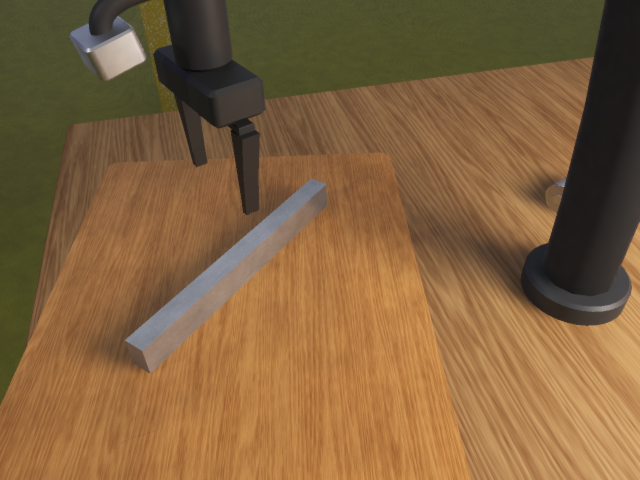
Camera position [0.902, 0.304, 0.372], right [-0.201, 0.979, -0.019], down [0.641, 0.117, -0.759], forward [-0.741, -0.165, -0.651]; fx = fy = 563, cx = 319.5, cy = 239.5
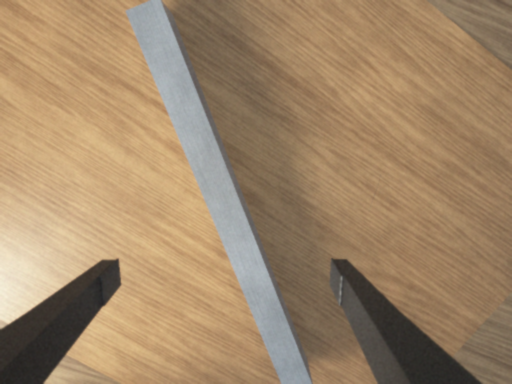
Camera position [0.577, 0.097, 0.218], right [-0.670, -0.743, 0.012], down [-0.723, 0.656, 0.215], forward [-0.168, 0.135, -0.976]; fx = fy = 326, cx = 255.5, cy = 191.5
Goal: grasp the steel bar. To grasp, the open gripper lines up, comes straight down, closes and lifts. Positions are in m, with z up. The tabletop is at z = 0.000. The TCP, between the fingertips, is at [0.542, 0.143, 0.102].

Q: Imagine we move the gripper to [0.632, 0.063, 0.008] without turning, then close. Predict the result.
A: A finger hits the steel bar on the way in.
